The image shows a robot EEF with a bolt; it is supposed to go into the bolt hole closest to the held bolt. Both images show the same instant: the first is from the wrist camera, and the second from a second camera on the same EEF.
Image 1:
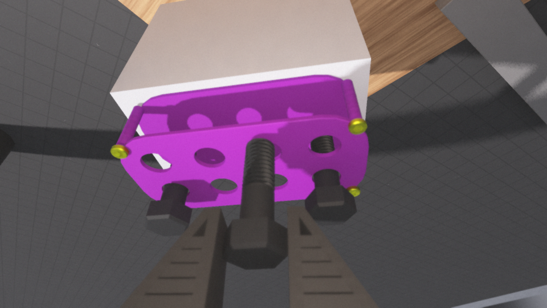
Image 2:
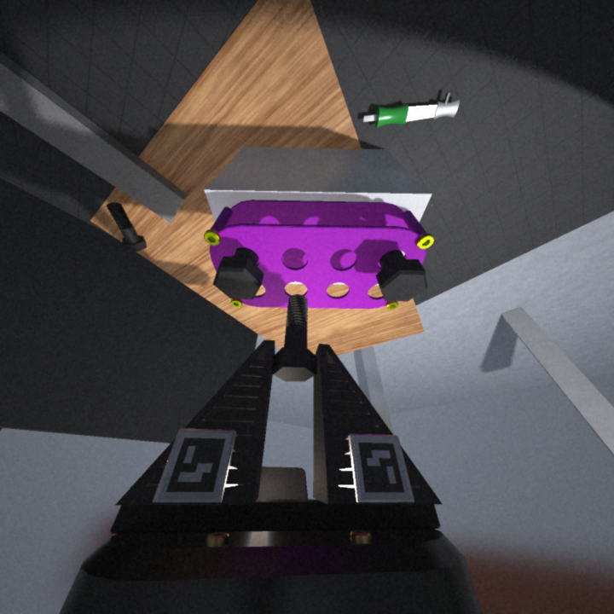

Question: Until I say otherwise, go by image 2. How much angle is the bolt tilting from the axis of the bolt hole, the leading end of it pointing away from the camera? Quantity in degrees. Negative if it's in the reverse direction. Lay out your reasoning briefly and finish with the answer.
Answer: If it were straight, the bolt would be seen about 48° from end-on
It's seen about 48° from end-on
Its tail end leans 48 - 48 = 0°
Answer: 0
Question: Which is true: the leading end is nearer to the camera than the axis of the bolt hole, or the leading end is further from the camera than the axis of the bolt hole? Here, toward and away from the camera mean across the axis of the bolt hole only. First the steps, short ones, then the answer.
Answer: Image 2: leading end at (297, 300), bolt hole at (295, 290)
Image 1: leading end at (260, 147), bolt hole at (266, 152)
Let g be the gap along the axis, d the offset away from image 2's camera, and s the offset to the right in image 2
s ≈ 1.5 mm
In image 2 it looks 5.9 mm out along the axis: 0.7 g + 0.71 d - 0.01 s = 5.9
In image 1 it looks -2.0 mm out along the axis: 0.76 g - 0.65 d + 0.09 s = -2.0
Solving: g = 2.3 mm, d = 6.0 mm
Answer: Further
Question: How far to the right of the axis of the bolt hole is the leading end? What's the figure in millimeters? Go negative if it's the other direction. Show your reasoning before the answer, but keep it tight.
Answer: Leading end at (297, 300), bolt hole at (295, 290)
Gap along the axis ≈ 2.3 mm
Pushed straight in, it lands at (298, 297)
Its miss has a component of 2.5 px to the right
Scale that way ≈ 1.67 px/mm
Offset = 2.5 / 1.67 = 1.5 mm
Answer: 1.5
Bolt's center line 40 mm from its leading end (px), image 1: (255, 241)
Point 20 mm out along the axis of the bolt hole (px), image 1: (264, 192)
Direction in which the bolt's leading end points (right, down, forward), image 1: [0.01, -0.76, 0.65]
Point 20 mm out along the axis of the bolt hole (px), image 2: (294, 317)
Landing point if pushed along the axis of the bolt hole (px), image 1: (260, 142)
